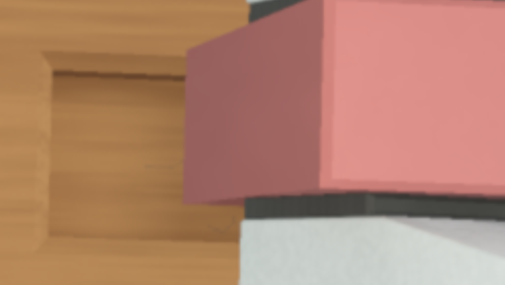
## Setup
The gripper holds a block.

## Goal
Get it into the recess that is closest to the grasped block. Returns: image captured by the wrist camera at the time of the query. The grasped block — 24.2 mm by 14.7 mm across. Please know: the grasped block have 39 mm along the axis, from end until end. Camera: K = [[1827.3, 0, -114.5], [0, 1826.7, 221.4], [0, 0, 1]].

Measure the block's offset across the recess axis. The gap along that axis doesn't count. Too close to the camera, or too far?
Too far.
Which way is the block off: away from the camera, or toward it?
away
